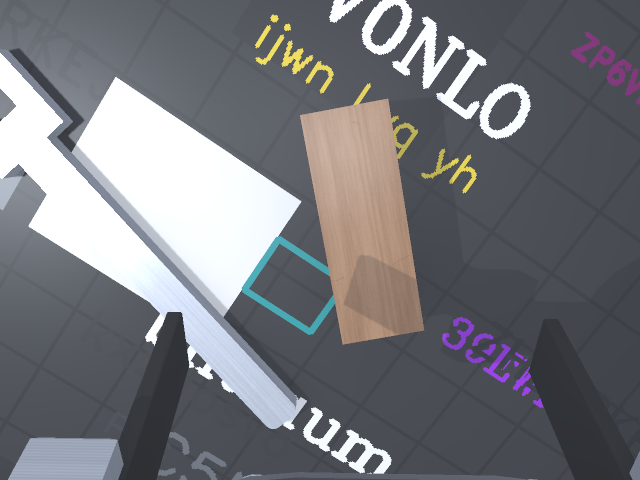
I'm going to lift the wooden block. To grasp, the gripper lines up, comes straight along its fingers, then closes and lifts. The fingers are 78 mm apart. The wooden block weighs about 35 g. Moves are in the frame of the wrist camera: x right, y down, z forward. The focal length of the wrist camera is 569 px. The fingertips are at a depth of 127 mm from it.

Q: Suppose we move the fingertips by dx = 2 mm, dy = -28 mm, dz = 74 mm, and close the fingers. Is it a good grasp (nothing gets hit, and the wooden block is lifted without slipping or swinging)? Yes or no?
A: Yes
